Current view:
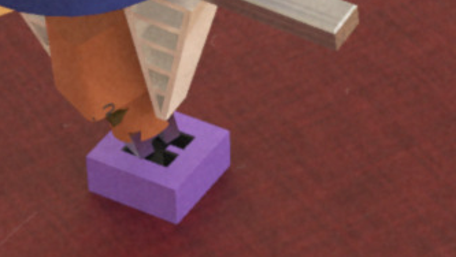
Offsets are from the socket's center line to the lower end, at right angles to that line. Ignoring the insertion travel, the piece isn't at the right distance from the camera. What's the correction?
Move it farther from the camera.

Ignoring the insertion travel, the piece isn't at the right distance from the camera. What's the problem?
It's too close to the camera.

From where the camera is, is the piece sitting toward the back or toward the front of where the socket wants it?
front

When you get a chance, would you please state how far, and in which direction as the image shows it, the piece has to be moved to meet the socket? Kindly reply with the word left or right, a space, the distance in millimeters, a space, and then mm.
right 2.3 mm

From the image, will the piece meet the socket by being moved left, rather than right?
No

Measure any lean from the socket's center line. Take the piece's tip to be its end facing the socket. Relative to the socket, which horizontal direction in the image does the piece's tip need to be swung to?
Left

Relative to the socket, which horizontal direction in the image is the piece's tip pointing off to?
Right

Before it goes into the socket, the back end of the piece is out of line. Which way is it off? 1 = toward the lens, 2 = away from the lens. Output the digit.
1

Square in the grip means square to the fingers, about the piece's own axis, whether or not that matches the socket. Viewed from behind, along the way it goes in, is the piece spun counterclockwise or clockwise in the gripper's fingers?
clockwise

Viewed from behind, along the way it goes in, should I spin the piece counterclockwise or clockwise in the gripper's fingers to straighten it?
counterclockwise

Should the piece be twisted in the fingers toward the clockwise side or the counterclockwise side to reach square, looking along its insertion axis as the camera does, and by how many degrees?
the counterclockwise side, 24 degrees

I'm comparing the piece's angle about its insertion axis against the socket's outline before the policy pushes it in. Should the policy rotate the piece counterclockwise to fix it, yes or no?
Yes.

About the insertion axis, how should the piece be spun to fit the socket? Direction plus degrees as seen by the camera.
CCW 27°

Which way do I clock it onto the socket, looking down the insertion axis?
Counterclockwise
